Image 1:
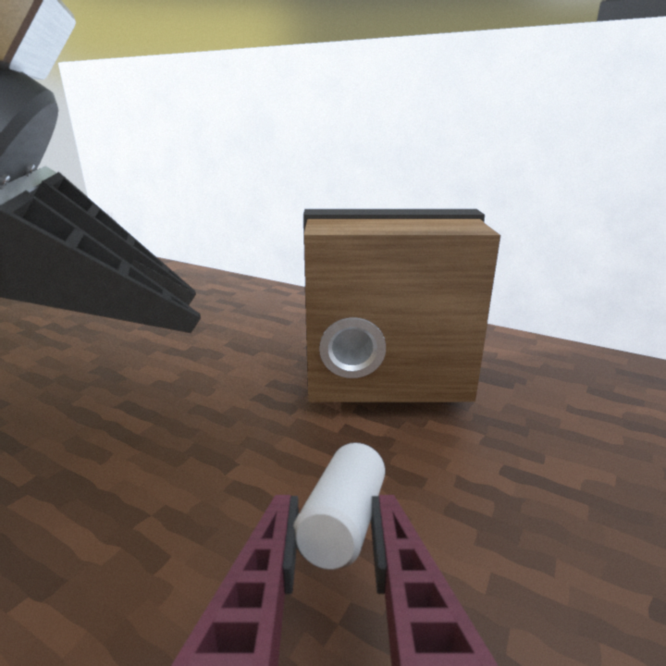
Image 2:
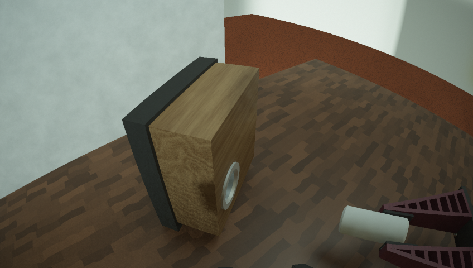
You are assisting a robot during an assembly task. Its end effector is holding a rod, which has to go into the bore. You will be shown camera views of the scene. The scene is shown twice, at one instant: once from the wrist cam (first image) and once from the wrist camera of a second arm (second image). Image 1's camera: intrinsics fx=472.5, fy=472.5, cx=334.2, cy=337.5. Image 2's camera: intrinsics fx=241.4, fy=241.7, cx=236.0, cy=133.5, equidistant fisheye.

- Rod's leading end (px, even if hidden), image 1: (358, 466)
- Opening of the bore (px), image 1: (352, 349)
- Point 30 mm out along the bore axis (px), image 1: (354, 379)
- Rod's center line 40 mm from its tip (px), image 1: (331, 527)
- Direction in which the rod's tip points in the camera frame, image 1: [0.25, -0.18, 0.95]
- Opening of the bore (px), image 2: (231, 186)
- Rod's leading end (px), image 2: (341, 218)
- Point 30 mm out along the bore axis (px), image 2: (274, 196)
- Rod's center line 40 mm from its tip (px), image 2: (396, 231)
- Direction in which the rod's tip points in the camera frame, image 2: [-0.81, -0.14, 0.57]
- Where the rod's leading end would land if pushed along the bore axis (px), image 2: (231, 193)
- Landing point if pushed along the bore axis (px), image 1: (351, 362)

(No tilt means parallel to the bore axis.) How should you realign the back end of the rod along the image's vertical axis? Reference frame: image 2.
Tilt it up

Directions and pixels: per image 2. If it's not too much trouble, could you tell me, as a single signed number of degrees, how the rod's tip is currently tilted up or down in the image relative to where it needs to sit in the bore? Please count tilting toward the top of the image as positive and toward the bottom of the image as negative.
+3°

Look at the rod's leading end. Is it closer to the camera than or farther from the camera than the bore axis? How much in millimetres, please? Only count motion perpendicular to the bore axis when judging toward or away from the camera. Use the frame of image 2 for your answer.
Farther, 6.1 mm

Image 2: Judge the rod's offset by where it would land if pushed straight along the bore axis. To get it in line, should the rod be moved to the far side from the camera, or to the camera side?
To the camera side, 6.1 mm.

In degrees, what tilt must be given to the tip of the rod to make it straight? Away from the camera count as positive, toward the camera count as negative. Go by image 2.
-20°

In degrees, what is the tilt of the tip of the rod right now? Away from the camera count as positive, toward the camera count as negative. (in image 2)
+20°

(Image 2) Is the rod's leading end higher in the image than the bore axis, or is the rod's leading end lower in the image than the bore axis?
Lower

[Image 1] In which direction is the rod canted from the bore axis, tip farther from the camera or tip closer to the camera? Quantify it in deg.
Farther, 16°

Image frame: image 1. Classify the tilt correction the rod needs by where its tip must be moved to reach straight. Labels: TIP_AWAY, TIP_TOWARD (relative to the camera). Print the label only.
TIP_TOWARD
